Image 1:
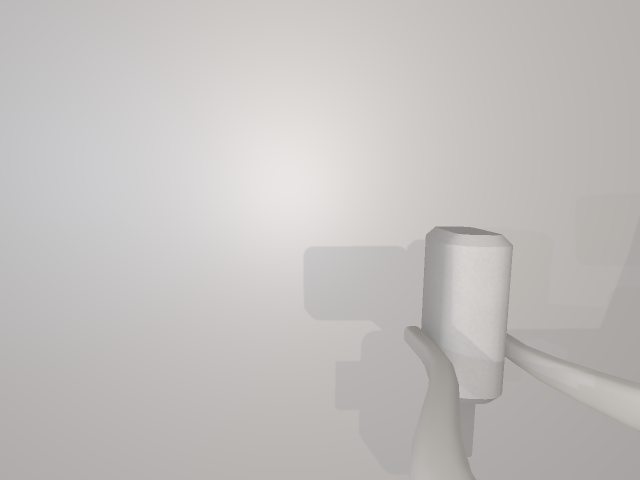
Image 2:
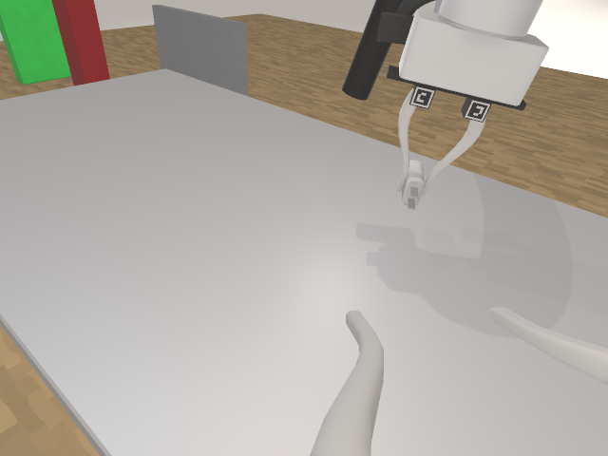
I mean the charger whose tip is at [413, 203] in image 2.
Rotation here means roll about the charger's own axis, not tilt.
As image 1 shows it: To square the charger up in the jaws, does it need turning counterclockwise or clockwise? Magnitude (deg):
7 degrees counterclockwise

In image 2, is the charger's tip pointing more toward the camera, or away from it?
Toward

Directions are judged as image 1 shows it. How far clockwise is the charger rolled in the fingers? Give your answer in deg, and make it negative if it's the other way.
+7

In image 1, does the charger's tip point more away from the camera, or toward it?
Away

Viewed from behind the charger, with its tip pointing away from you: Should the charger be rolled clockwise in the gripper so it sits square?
No
